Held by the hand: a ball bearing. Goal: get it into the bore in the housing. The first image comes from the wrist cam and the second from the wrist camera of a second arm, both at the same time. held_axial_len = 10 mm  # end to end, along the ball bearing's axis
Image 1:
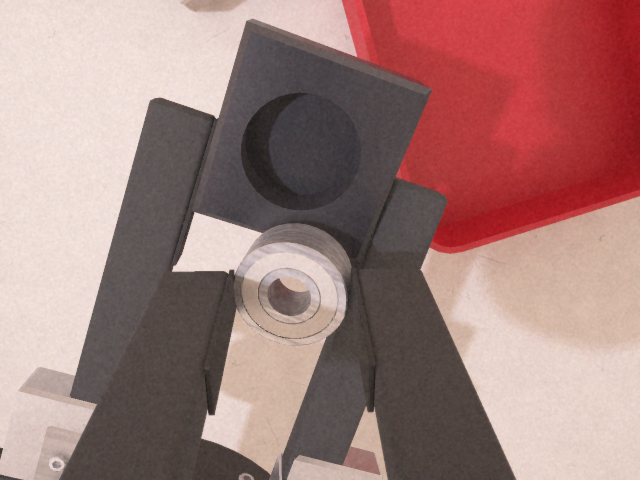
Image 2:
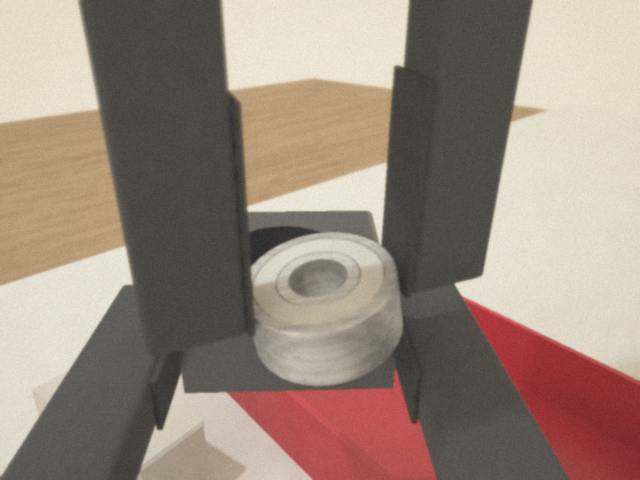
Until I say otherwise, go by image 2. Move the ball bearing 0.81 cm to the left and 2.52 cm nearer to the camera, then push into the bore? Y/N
No. That move goes the wrong way. Swing the ball bearing's rear end 10 degrees to the right and 4 degrees further from the camera, pivoting on its leading end. Move the ball bearing 0.81 cm to the left and 2.52 cm further from the camera. Then slide it straight in.
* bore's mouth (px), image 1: [301, 153]
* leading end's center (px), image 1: [298, 273]
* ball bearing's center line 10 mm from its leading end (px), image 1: [289, 295]
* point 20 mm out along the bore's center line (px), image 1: [301, 182]
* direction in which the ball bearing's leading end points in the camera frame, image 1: [0.15, -0.39, 0.91]
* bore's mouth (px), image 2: [282, 256]
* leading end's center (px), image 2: [327, 326]
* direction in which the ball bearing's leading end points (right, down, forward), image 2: [0.16, 0.81, 0.56]
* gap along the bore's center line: 0.23 cm
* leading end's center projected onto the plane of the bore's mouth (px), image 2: [327, 337]
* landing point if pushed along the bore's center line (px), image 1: [298, 269]
